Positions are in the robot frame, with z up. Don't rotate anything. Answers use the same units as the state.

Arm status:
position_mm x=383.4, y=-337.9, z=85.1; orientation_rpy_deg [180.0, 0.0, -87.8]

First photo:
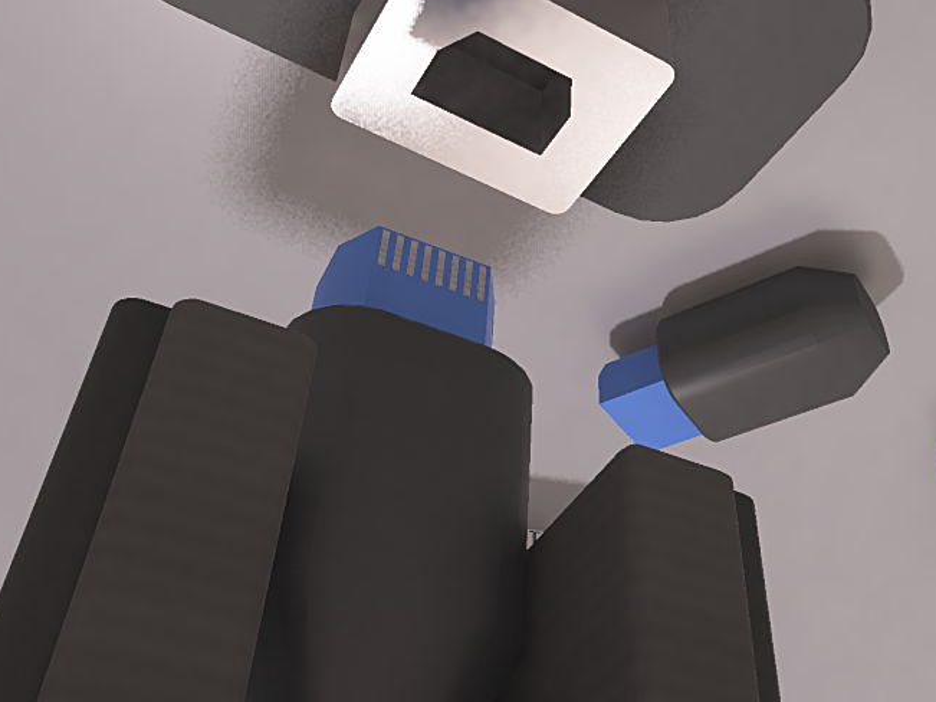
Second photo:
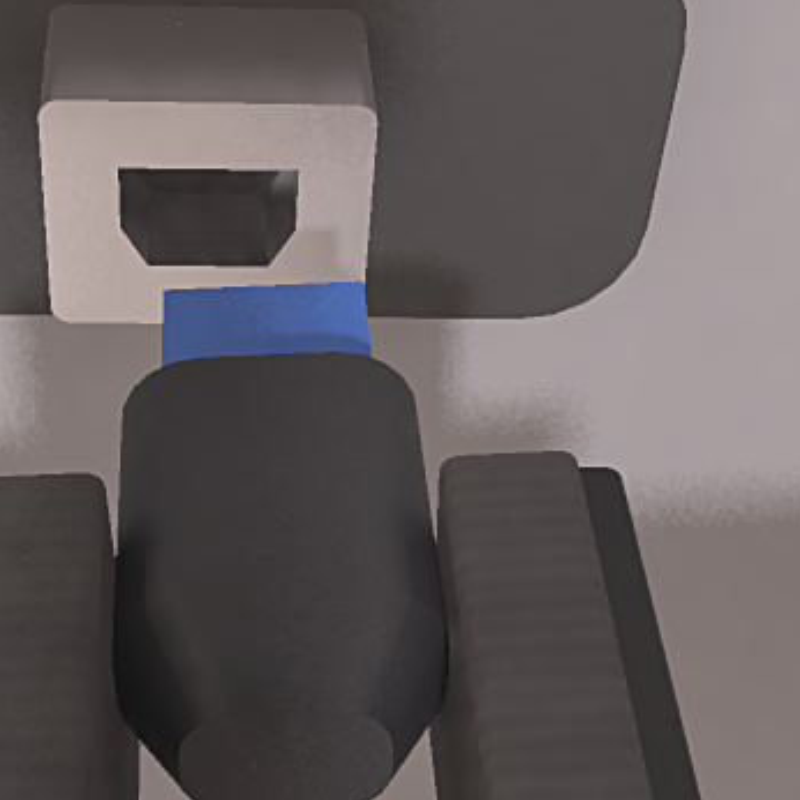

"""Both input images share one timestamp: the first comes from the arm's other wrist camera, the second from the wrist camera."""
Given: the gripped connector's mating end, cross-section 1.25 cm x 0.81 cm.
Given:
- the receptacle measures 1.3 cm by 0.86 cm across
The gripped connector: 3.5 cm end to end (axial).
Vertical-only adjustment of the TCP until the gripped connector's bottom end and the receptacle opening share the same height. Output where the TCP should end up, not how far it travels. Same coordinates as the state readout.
x=383.4, y=-337.9, z=65.0
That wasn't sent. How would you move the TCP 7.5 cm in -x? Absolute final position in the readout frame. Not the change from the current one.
x=308.4, y=-337.9, z=85.1
